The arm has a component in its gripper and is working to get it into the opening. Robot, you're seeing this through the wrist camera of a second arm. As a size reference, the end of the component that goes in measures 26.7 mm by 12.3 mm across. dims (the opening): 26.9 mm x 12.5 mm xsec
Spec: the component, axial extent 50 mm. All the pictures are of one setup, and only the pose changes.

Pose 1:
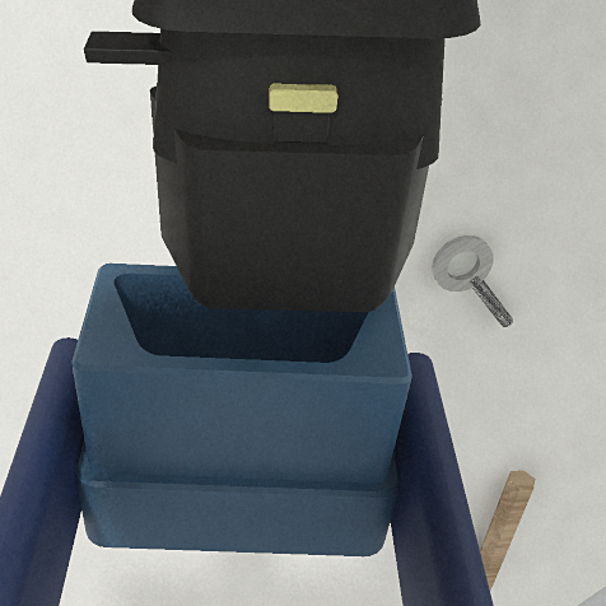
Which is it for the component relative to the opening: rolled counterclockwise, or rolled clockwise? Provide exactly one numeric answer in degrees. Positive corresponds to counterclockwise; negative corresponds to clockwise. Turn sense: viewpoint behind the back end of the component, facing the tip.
0
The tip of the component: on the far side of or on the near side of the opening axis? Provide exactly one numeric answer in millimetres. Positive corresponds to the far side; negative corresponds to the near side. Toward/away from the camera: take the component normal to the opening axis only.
5.7
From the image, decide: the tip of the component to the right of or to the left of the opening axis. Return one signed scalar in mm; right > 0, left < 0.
4.0
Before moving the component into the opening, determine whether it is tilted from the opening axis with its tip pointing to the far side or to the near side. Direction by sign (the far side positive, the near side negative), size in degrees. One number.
1
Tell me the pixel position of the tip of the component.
(288, 274)
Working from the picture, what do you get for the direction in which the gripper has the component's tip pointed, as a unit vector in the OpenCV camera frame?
[-0.03, 0.71, 0.70]
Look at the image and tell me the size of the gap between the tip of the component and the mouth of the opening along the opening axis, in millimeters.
1.3 mm

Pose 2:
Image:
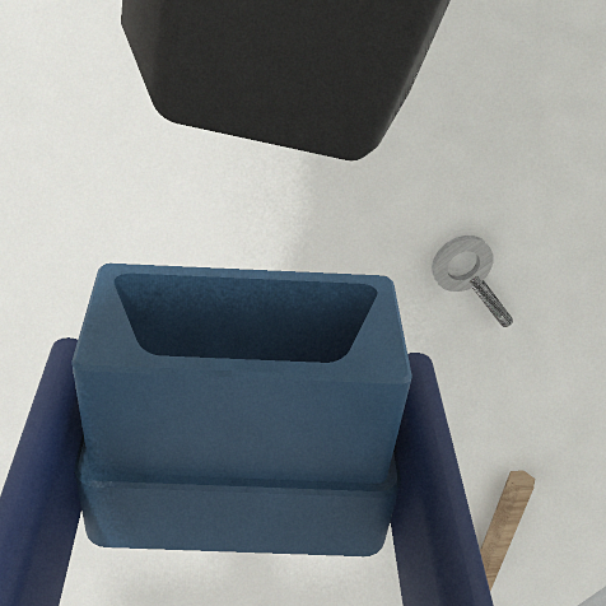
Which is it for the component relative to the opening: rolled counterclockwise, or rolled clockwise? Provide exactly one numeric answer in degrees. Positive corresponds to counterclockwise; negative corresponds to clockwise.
0
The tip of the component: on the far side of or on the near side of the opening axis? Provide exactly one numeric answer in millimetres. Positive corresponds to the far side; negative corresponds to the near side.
6.8
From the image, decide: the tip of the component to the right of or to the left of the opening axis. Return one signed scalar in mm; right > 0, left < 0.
0.9
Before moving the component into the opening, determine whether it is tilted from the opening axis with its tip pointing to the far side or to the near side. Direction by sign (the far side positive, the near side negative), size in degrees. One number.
12
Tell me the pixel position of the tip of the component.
(265, 99)
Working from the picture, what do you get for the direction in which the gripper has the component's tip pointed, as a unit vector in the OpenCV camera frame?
[-0.23, 0.55, 0.80]
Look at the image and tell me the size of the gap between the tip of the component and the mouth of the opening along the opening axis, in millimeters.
18.7 mm

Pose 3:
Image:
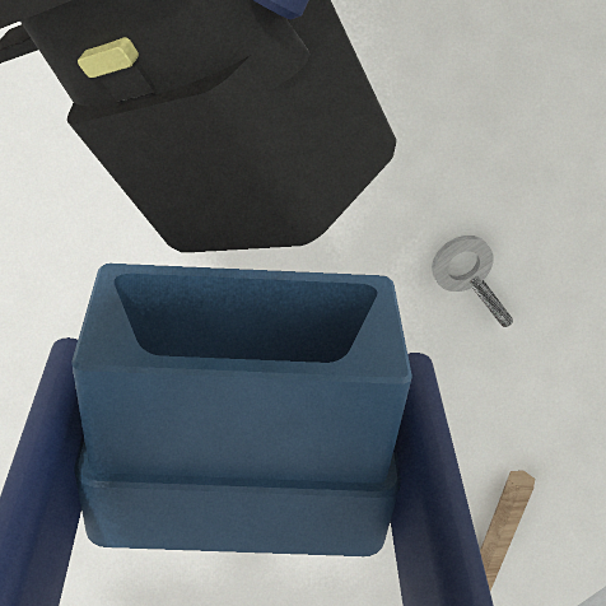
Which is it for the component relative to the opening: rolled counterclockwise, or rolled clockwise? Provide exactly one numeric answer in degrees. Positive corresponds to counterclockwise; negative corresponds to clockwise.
-28
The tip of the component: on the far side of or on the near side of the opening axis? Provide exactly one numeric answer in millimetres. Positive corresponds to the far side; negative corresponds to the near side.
7.7
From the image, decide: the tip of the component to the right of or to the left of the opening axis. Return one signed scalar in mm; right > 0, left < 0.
1.2
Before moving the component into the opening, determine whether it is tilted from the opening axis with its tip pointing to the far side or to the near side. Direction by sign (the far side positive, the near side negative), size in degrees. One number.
6
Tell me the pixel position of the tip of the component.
(263, 205)
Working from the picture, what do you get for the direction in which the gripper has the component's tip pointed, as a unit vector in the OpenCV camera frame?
[0.48, 0.57, 0.66]
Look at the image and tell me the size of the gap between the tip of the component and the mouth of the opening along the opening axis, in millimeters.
7.8 mm
